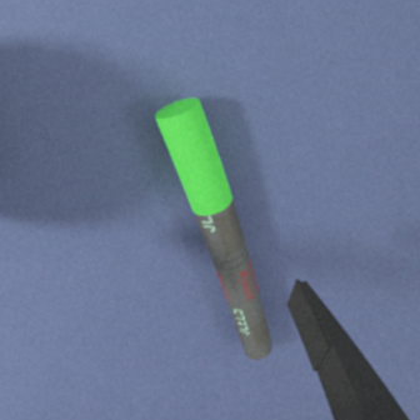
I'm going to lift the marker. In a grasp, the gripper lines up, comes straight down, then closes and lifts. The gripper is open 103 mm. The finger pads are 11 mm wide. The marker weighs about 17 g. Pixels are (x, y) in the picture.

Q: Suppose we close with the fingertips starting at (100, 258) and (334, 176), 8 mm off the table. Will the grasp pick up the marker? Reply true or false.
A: true
